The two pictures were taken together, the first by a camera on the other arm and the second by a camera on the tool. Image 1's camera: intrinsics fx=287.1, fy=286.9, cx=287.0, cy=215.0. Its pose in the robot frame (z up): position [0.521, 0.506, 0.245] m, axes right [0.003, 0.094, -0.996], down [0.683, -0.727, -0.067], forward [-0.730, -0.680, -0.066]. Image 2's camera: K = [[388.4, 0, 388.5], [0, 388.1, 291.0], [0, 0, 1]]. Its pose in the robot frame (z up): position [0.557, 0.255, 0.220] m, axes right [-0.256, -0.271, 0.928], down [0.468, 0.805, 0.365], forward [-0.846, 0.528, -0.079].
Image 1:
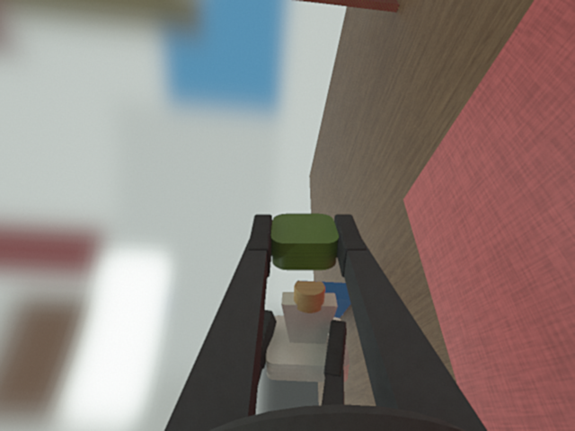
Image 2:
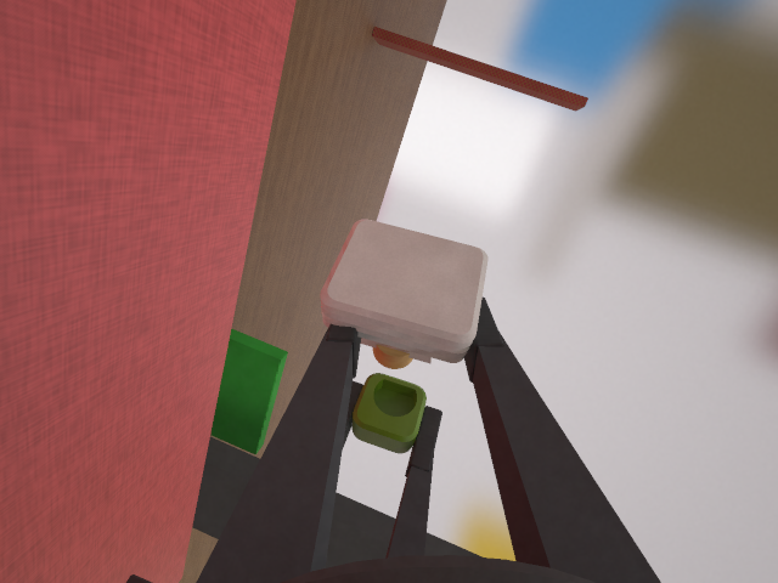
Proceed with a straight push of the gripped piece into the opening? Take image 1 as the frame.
Not yet. Tilt the gripped piece's rear end 5 degrees away from the camera, pivoting on its leading end. Turn it 2 degrees clockwise, as seen from its rear end. Move the gripped piece 5.3 mm left and 5.3 mm toward the camera. Then slide it straight in.
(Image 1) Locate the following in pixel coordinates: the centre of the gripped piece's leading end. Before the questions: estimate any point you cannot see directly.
(309, 285)
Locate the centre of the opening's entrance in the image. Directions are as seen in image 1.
(301, 249)
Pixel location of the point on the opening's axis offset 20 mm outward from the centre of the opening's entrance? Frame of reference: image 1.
(300, 279)
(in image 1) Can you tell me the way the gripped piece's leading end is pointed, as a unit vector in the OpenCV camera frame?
[0.01, -0.93, -0.36]
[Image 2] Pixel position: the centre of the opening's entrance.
(395, 395)
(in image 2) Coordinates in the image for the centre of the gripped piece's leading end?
(393, 350)
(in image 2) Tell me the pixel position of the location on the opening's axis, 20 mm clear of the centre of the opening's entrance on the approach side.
(400, 374)
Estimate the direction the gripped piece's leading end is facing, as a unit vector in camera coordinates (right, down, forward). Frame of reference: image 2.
[-0.09, 0.60, 0.80]
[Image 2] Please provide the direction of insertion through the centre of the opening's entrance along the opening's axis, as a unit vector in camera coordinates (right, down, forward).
[-0.10, 0.67, 0.74]
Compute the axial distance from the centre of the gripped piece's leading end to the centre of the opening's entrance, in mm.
28.6 mm
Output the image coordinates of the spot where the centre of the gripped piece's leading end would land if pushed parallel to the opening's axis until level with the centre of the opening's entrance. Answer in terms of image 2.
(387, 383)
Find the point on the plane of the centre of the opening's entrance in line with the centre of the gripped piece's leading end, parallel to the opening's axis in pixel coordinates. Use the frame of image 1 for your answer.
(311, 244)
